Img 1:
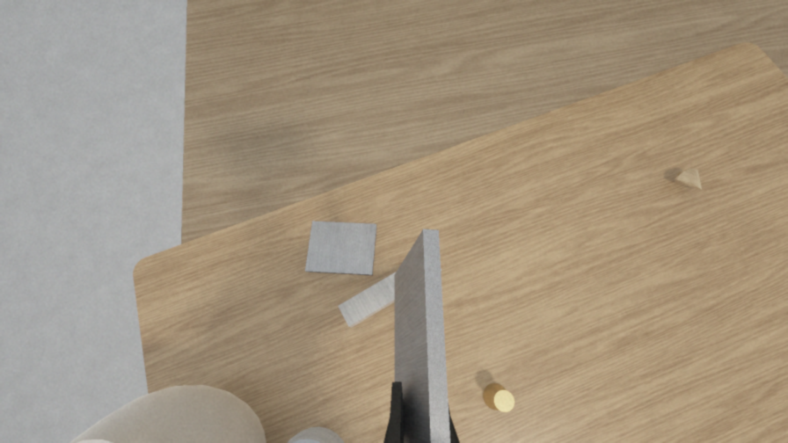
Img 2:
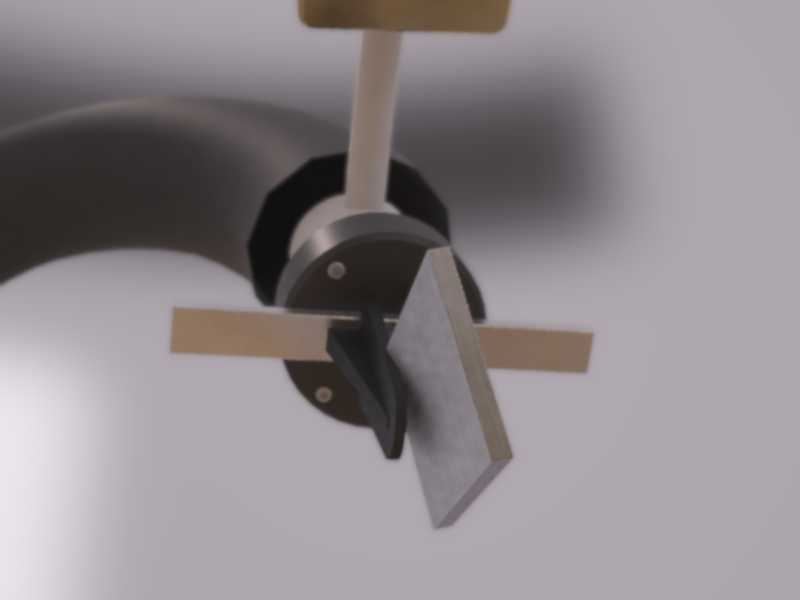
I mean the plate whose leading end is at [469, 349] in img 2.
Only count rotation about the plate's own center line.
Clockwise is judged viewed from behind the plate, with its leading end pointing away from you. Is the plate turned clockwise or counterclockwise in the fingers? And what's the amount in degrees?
Clockwise, 14°
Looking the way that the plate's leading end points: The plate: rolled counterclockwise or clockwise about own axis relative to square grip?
Clockwise
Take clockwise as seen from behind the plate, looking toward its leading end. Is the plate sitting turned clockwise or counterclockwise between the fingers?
Clockwise
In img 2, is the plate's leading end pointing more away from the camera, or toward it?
Toward
